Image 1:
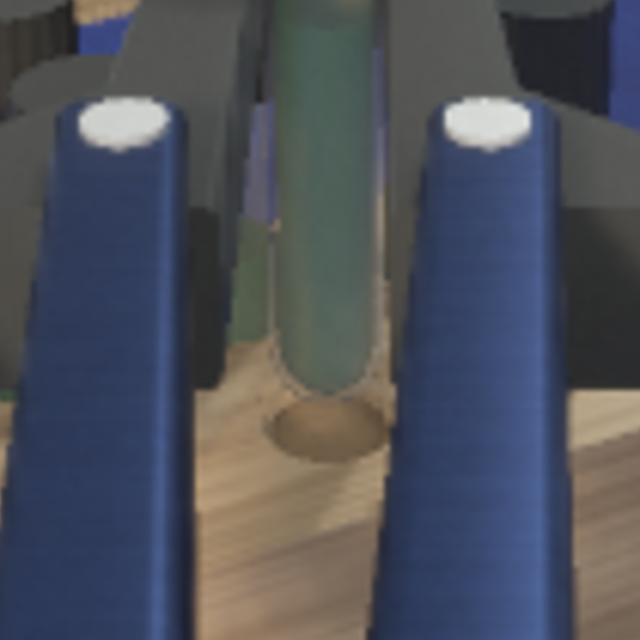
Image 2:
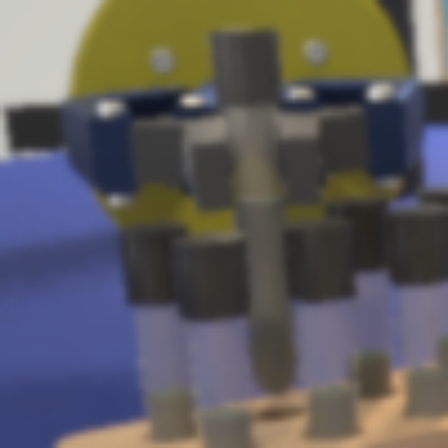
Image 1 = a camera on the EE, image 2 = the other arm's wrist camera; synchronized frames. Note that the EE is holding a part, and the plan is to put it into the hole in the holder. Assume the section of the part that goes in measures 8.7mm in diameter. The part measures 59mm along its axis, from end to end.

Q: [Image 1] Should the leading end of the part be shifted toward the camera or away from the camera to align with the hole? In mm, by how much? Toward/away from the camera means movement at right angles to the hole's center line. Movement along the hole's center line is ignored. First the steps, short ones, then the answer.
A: Image 1: tip at [326, 395], hole at [330, 421]
Image 2: tip at [276, 398], hole at [276, 413]
Let g be the gap along the axis, d the offset away from image 1's camera, and s the offset to the right in image 1
s ≈ -0.3 mm
In image 1 it looks 1.9 mm out along the axis: 0.82 g + 0.57 d = 1.9
In image 2 it looks 2.4 mm out along the axis: 0.97 g - 0.23 d - 0.01 s = 2.4
Solving: g = 2.4 mm, d = -0.2 mm
Answer: 0.2 mm away
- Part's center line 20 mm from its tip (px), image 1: [325, 164]
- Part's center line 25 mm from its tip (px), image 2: [263, 247]
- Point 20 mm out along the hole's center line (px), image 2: [265, 293]
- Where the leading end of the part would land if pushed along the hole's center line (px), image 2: [278, 412]
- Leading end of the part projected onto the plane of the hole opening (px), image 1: [326, 422]

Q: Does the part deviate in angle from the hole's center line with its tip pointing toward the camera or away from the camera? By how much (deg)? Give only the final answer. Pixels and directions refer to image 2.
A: 0°

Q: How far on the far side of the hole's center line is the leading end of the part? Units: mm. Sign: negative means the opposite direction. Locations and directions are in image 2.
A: +0.2
